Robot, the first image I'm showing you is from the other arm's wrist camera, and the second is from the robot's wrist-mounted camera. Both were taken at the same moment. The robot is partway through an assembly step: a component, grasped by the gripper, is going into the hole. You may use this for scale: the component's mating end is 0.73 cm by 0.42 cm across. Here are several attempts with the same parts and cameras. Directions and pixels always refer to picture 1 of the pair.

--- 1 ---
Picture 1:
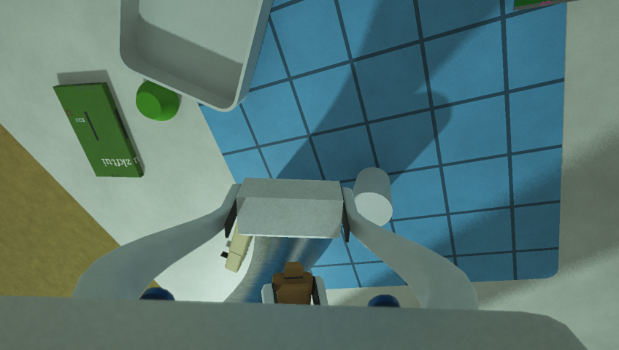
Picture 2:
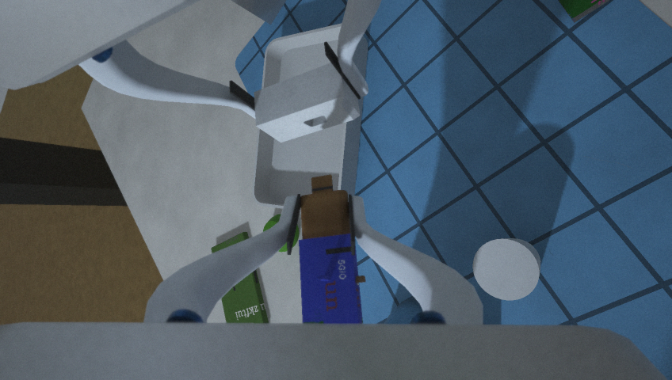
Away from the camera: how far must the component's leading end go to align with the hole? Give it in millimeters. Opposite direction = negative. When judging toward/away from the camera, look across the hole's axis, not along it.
-4.8
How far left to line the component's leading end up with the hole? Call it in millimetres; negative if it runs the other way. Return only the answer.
-1.9
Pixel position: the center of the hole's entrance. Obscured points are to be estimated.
[299, 230]
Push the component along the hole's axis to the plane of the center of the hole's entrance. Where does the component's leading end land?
[294, 223]
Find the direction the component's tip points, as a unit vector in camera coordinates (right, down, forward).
[0.08, -0.92, -0.38]

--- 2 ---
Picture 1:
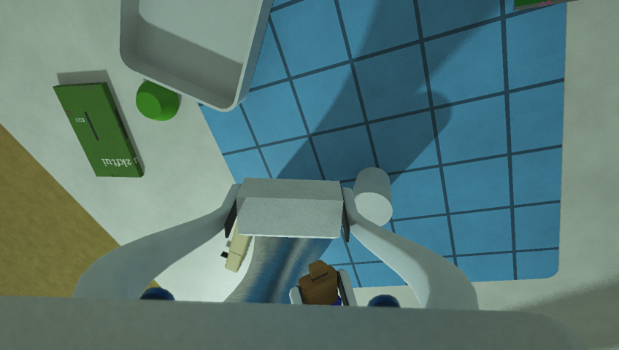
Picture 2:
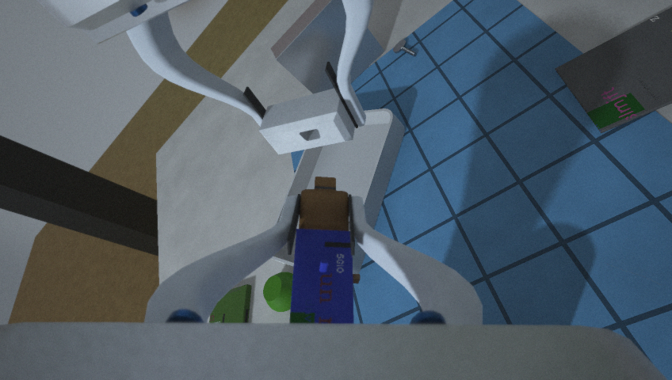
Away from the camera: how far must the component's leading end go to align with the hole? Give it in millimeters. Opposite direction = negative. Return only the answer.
-5.2
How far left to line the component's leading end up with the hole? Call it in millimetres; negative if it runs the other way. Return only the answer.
6.9
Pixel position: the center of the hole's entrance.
[299, 230]
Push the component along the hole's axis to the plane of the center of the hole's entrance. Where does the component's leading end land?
[319, 223]
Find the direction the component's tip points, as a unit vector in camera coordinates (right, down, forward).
[-0.07, -0.88, -0.47]

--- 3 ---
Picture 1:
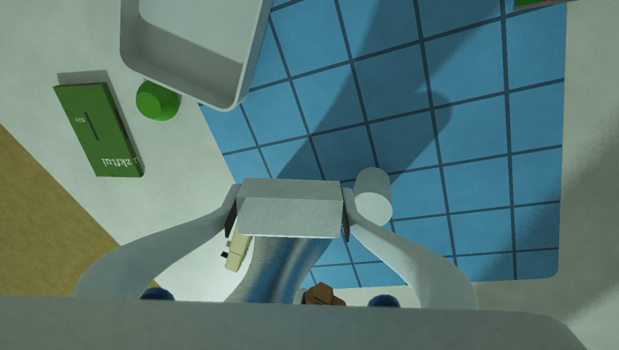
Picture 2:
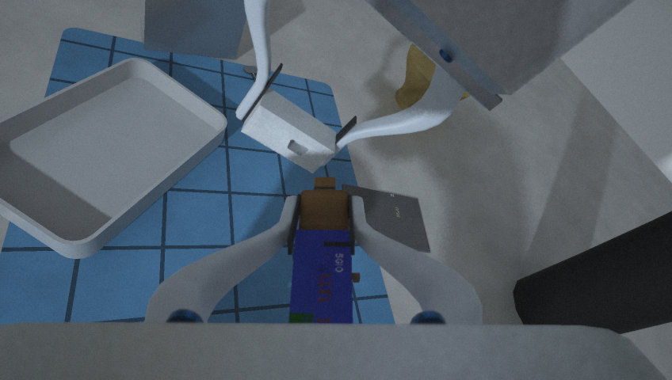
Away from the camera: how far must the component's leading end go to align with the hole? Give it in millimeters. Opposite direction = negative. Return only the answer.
7.8
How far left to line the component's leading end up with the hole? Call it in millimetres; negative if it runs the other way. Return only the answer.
9.5
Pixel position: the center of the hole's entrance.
[299, 230]
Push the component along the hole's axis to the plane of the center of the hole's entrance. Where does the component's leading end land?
[326, 245]
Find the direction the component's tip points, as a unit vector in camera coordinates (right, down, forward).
[-0.11, -0.85, -0.52]
